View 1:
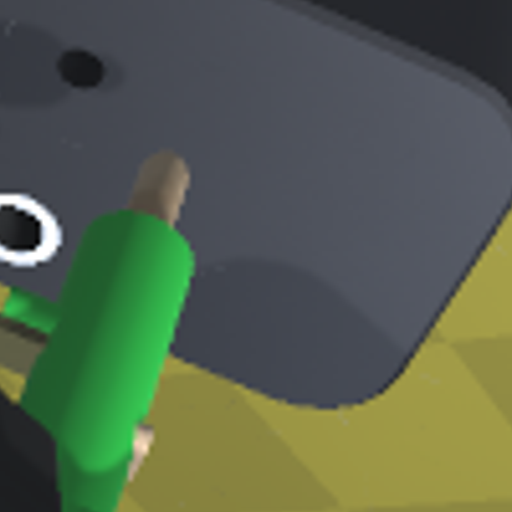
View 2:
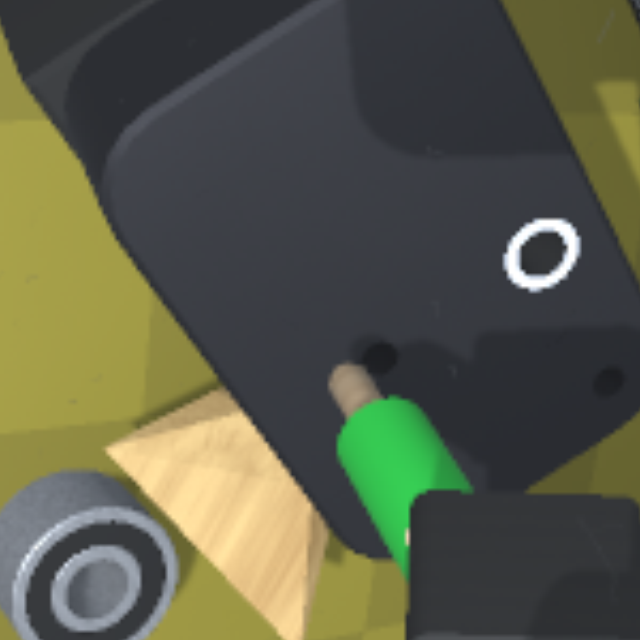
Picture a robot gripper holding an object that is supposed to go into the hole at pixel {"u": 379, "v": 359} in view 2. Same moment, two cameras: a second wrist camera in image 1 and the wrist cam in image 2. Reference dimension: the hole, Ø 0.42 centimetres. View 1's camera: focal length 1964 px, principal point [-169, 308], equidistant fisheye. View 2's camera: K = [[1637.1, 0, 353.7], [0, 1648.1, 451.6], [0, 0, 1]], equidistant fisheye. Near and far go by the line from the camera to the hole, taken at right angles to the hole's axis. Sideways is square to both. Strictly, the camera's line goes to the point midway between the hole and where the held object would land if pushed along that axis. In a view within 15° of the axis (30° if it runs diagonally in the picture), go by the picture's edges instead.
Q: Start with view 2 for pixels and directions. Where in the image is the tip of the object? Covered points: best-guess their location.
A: [344, 374]

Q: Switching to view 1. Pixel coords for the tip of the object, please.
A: [168, 163]

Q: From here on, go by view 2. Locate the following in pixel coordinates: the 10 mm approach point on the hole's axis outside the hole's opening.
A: [412, 410]

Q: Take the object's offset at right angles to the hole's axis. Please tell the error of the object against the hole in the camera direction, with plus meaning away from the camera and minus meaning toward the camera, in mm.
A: -9.3 mm

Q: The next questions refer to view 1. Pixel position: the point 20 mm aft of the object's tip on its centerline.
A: [108, 334]

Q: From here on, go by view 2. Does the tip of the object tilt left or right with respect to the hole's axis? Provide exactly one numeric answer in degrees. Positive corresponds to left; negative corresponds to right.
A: 0.0

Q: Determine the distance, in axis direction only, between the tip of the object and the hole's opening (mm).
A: 11.2

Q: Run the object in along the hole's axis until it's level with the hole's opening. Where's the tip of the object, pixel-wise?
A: [310, 317]

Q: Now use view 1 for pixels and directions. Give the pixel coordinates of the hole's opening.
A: [80, 69]

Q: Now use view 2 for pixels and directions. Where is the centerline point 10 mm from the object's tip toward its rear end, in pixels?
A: [378, 431]

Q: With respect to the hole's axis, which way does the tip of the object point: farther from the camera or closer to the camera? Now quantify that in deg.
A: 0.0°

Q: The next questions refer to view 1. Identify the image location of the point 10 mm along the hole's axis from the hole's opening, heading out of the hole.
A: [50, 140]

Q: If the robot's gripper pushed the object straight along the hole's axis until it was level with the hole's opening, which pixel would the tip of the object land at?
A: [196, 81]

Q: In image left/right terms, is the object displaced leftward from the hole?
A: No

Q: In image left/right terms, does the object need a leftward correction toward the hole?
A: Yes
